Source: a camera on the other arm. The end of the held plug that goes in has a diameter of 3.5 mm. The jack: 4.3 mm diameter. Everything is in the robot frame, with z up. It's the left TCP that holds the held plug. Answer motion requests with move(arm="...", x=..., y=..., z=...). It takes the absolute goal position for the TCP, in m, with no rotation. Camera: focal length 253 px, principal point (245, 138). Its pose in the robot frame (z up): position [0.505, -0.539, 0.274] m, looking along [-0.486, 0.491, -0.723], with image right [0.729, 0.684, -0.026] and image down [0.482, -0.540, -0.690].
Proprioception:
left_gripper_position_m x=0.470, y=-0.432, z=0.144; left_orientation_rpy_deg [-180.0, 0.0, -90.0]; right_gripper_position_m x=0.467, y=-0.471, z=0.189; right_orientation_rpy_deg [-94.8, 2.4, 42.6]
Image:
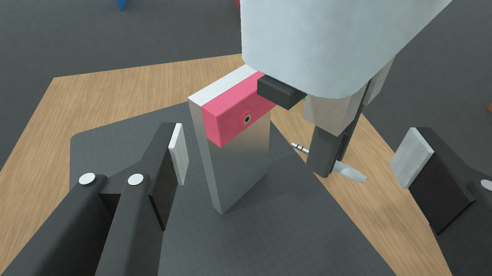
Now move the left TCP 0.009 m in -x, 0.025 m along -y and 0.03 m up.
move(arm="left", x=0.461, y=-0.457, z=0.174)
